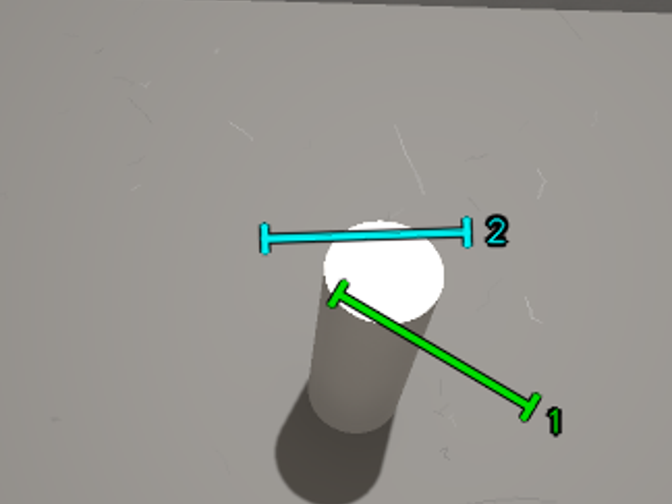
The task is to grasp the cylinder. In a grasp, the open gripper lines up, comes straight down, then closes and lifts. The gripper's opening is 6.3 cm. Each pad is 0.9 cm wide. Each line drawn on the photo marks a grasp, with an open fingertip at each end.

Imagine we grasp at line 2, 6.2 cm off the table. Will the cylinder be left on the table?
Yes.
